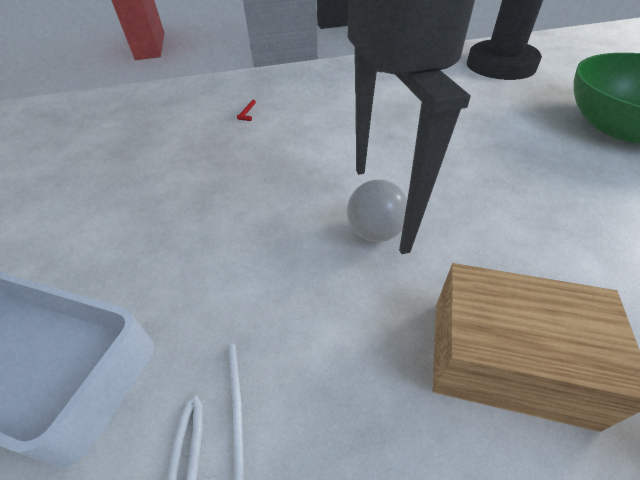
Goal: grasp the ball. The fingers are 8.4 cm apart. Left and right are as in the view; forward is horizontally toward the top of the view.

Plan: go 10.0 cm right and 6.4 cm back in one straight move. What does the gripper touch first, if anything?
The block
